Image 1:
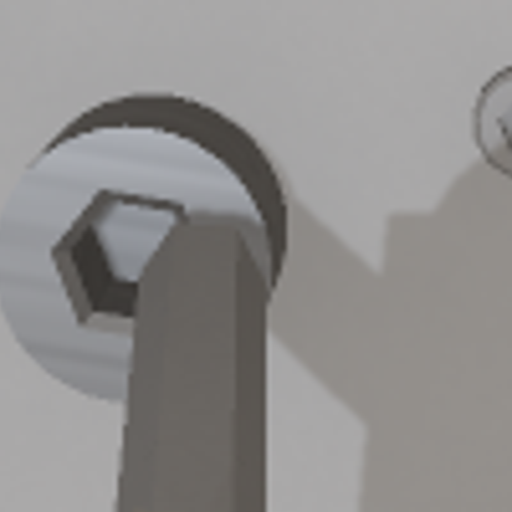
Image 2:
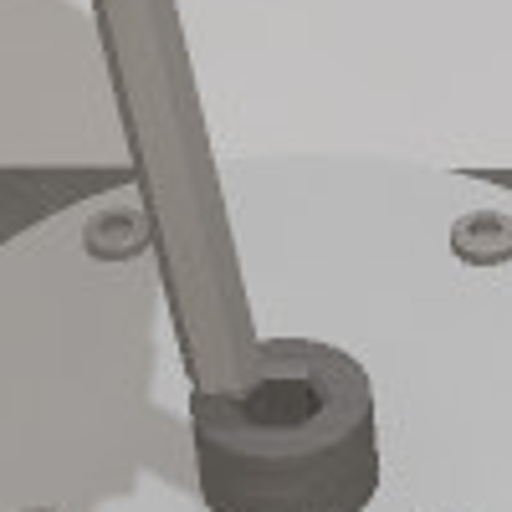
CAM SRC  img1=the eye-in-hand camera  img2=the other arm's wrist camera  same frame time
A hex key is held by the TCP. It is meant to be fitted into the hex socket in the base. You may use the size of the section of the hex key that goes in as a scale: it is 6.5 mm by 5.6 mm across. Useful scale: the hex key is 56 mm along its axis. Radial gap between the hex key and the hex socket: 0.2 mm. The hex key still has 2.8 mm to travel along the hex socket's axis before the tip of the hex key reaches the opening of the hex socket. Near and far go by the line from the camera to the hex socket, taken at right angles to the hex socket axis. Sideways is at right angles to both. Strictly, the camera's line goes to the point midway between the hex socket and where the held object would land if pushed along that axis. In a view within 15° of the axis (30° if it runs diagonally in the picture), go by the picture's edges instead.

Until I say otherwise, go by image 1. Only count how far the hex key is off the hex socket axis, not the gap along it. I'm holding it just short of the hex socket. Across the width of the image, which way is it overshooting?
To the right.
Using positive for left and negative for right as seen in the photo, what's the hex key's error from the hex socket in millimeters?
-3.5 mm
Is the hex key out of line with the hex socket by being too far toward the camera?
Yes
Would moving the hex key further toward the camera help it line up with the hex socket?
No
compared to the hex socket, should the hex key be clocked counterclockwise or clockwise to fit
clockwise
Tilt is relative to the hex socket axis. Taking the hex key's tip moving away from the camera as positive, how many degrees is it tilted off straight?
-3°
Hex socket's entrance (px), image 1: x=131, y=265
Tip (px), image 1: x=202, y=273
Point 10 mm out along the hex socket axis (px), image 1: x=100, y=316
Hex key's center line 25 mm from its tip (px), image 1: x=192, y=490
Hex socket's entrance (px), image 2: x=280, y=396
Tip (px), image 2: x=226, y=377
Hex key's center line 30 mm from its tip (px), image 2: x=146, y=55
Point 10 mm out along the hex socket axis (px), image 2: x=269, y=300
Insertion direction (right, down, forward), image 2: [0.14, 0.83, 0.53]
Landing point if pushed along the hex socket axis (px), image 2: x=229, y=403
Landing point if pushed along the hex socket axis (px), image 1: x=209, y=259
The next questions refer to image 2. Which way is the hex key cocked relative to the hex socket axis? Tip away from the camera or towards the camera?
Towards
